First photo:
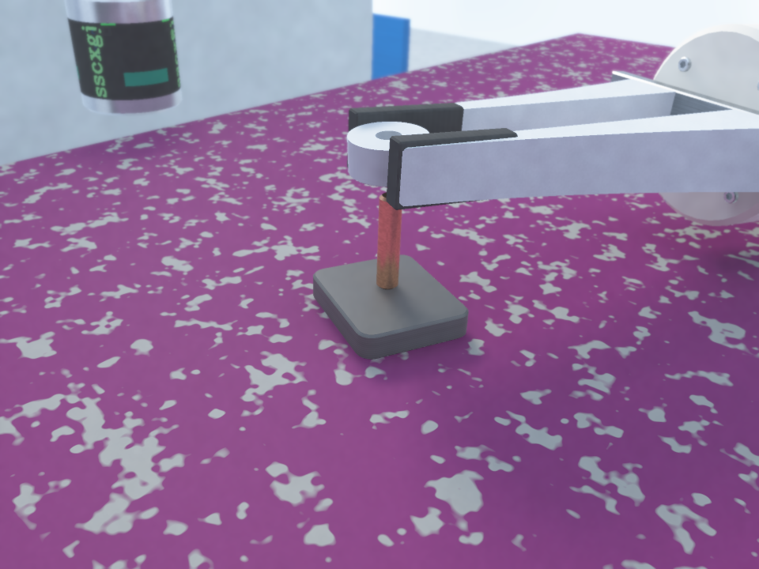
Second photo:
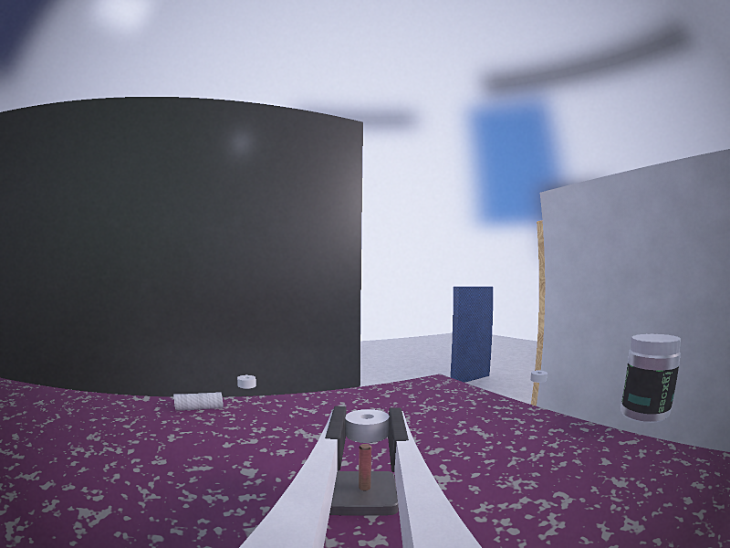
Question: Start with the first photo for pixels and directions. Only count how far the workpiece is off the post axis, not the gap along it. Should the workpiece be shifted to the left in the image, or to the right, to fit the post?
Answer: It should be shifted to the right.

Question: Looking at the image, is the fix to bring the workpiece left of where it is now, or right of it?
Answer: The fix is to bring it right.

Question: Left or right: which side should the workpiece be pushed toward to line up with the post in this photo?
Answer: right

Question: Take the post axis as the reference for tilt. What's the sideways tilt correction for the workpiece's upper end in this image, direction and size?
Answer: Right, 2°

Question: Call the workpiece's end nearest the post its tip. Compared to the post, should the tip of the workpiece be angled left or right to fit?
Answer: Left.

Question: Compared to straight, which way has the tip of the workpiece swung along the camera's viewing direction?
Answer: Away from the camera

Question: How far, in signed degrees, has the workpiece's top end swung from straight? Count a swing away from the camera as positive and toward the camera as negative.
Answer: -3°
